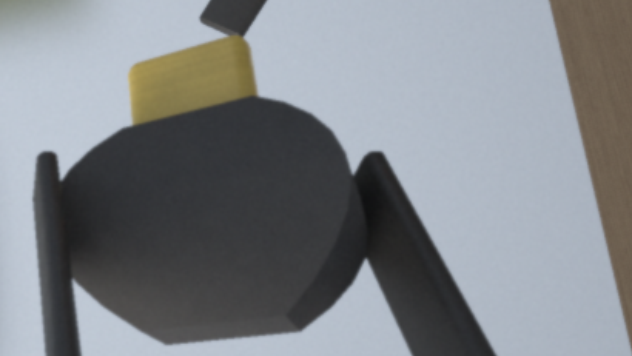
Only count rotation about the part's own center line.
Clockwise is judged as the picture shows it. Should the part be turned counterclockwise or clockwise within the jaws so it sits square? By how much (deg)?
clockwise, 31 degrees
